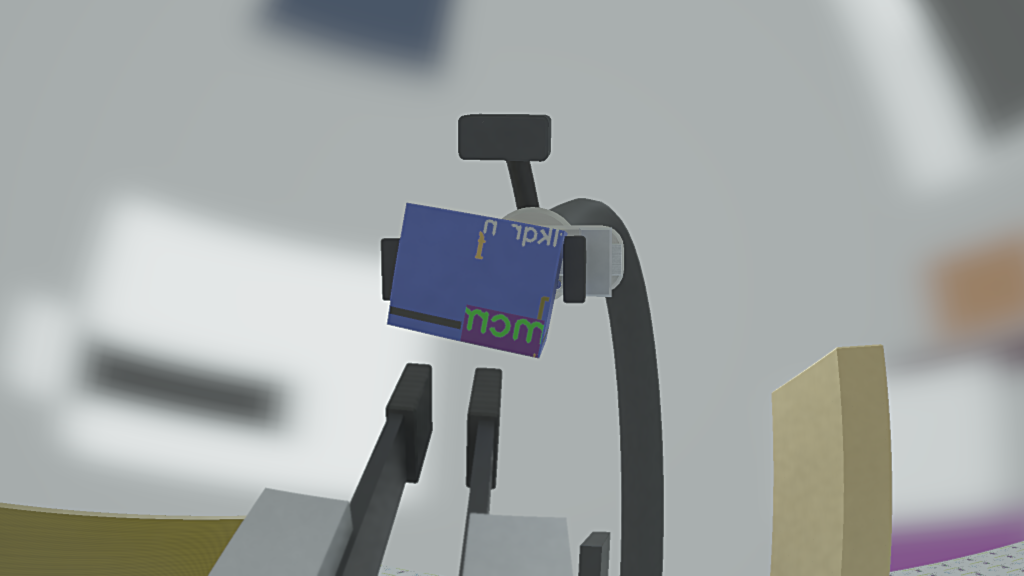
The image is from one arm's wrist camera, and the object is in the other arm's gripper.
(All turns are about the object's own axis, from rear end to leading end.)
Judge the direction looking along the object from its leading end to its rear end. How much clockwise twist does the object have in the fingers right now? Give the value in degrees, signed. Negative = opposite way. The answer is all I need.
11.1

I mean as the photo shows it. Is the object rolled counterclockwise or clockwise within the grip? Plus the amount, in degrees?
clockwise, 11.1°

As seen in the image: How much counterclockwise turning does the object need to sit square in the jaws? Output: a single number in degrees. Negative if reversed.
11.1
